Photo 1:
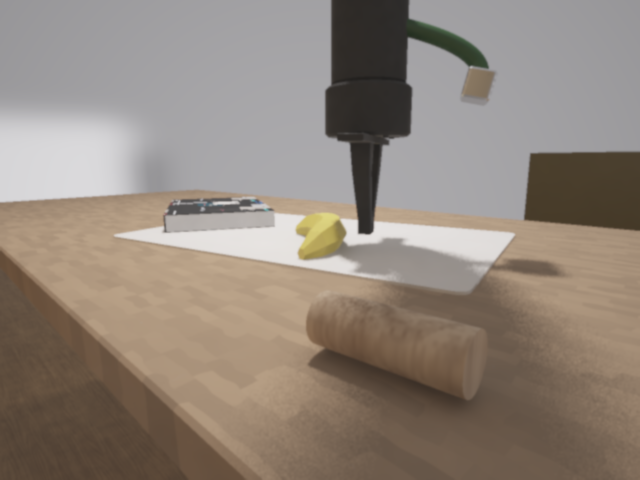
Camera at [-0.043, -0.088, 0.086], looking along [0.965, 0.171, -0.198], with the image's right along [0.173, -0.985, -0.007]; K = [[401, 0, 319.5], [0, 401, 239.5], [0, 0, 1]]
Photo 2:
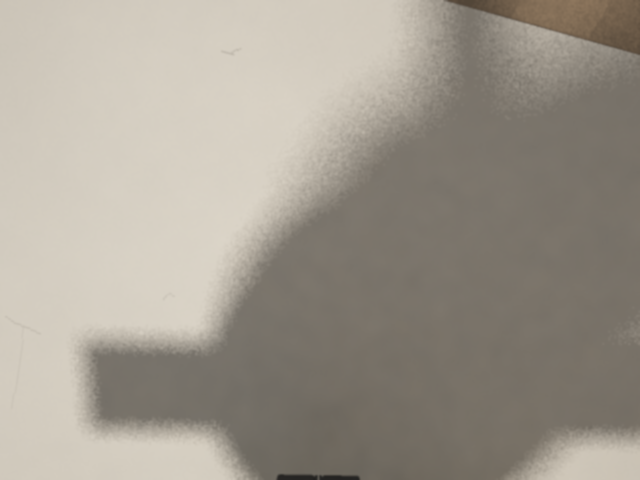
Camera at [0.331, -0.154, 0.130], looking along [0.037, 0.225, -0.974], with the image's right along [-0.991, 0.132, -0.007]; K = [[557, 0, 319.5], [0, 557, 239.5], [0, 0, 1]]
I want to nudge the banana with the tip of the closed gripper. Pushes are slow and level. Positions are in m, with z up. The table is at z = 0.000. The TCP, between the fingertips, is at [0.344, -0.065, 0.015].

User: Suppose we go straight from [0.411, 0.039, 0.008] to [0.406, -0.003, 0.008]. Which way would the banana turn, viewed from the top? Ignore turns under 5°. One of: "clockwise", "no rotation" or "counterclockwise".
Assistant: clockwise
